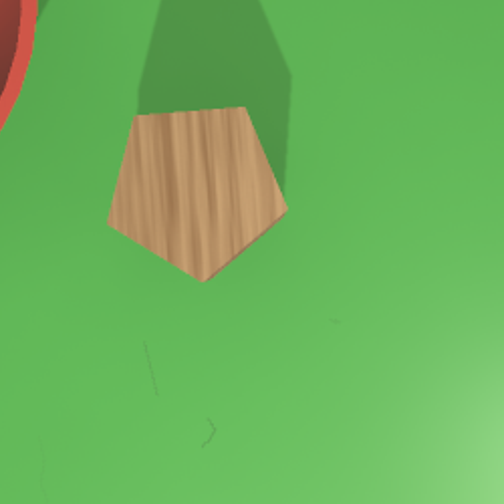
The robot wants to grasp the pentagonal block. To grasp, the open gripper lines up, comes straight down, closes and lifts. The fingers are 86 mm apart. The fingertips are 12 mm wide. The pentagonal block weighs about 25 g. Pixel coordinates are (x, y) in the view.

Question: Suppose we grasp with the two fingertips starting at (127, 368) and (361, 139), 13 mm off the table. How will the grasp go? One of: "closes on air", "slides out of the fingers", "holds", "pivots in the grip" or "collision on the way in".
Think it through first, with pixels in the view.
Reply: Way in: clear.
The fingers overlap it by 23 mm from their tips.
Width at the pads: 28 mm
Once gripped, the pads press on it about 20° from head-on.
Weight: about 25 g
Center of mass: (201, 194), 17 mm horizontally from the middle of where it's gripped
The pads can hold that.
Answer: holds
